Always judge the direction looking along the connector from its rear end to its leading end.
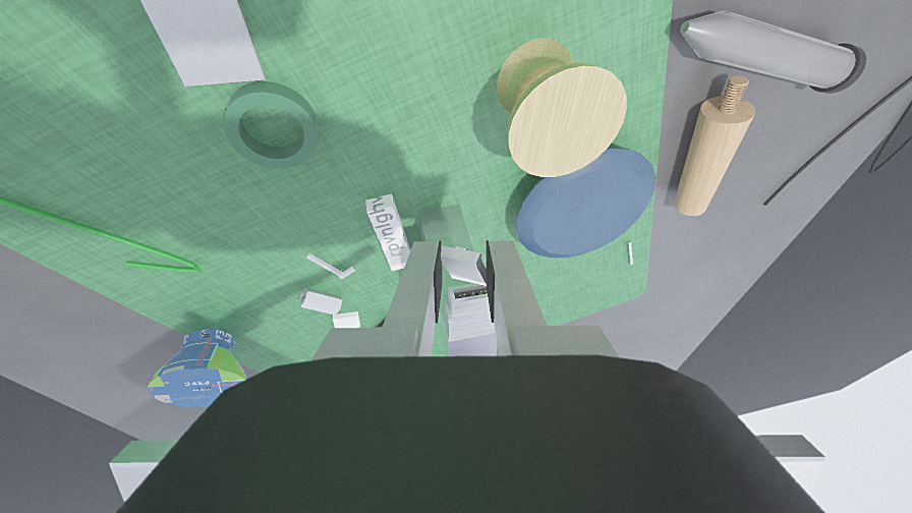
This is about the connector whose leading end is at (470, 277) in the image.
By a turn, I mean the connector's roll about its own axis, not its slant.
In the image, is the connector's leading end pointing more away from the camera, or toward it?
Away

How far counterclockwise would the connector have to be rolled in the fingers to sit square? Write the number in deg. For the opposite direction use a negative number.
+23
